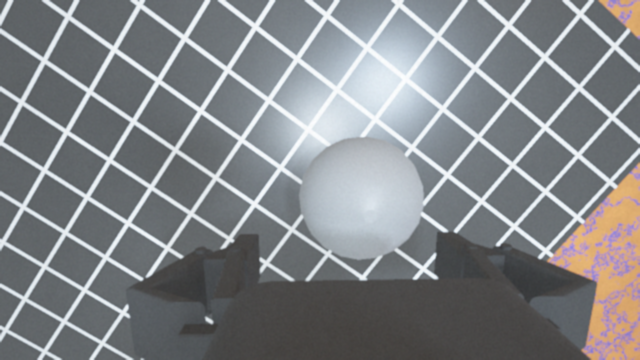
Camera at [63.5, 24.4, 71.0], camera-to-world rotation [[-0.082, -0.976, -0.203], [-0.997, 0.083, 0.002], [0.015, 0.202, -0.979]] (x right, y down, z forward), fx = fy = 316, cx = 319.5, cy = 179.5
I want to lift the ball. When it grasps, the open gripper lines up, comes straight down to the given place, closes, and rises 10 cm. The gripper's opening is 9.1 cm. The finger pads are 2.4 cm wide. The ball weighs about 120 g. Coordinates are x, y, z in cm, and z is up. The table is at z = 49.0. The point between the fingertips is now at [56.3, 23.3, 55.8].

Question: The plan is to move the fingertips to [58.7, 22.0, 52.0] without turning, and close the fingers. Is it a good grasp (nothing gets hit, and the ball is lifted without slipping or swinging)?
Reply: Yes.

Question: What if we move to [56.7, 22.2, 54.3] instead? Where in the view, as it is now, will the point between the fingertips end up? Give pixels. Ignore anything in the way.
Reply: [364, 234]

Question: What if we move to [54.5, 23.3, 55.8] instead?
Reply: [350, 285]
